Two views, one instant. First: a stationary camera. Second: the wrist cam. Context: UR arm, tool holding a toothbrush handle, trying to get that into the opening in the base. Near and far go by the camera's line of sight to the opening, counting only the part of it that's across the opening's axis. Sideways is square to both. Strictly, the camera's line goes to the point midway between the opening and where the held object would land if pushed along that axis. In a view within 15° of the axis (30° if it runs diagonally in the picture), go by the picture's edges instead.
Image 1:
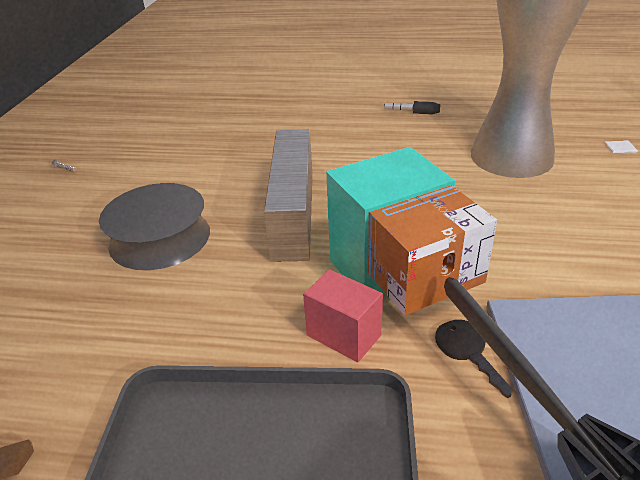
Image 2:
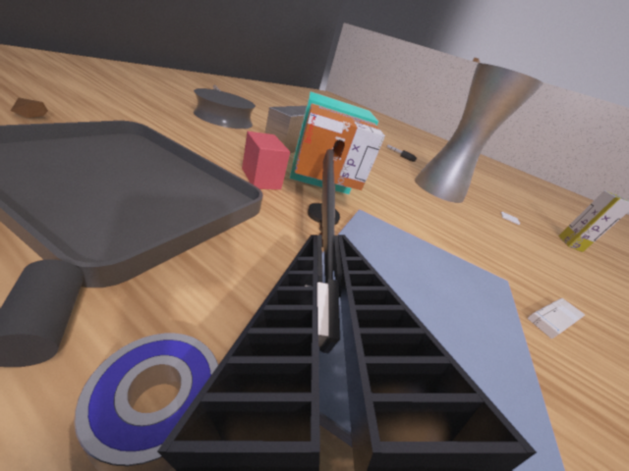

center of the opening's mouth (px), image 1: (448, 264)
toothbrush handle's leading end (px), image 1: (447, 282)
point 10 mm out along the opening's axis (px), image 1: (459, 275)
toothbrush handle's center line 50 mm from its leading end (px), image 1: (509, 354)
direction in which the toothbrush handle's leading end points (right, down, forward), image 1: [-0.45, -0.64, 0.62]
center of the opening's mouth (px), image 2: (337, 150)
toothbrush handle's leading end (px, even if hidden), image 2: (328, 154)
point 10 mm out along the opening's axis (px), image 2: (338, 154)
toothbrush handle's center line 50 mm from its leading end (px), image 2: (328, 193)
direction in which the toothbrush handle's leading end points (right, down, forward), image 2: [0.03, -0.69, 0.72]
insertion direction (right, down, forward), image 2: [0.00, -0.57, 0.82]
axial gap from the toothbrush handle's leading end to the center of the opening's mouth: 8.9 mm
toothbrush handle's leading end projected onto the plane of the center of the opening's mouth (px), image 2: (327, 150)
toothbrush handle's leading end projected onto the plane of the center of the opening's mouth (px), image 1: (437, 272)

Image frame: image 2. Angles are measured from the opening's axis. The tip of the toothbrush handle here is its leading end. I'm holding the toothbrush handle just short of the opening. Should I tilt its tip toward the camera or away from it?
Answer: Away from the camera.

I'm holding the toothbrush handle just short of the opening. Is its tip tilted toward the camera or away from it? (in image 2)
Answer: Toward the camera.

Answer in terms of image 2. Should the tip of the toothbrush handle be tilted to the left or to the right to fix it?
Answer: The tip should be tilted to the left.

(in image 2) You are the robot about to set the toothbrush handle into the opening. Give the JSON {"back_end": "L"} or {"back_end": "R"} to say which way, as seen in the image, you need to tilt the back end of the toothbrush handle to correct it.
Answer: {"back_end": "R"}

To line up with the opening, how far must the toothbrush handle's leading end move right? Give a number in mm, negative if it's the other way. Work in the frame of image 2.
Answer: 7.6

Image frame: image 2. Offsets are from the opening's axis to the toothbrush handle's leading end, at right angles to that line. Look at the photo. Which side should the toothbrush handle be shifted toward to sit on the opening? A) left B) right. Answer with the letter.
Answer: B

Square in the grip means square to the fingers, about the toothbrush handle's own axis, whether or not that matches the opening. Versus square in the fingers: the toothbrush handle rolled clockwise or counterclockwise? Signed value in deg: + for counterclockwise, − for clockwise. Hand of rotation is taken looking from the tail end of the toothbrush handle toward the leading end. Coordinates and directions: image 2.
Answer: -16

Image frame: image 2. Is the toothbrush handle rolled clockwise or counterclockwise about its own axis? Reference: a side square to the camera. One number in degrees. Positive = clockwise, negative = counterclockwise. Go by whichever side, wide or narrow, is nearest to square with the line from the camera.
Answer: 19

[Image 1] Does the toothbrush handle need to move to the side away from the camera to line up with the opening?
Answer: Yes

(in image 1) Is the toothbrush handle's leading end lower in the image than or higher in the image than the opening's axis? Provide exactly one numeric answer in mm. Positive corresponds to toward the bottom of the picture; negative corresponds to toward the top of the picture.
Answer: 7.3

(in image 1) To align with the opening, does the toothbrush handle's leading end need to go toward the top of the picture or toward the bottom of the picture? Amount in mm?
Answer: up, 7.3 mm
